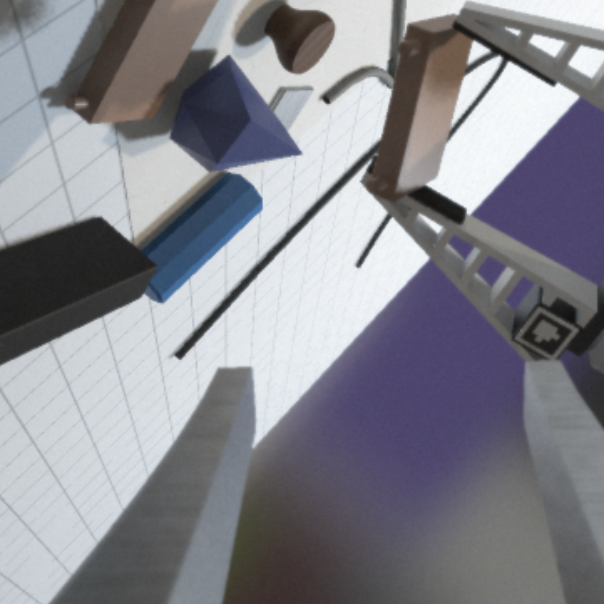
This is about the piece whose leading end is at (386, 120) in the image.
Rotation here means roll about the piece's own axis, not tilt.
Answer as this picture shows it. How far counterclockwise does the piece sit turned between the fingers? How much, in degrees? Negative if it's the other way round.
17
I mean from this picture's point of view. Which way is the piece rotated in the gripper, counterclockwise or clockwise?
counterclockwise
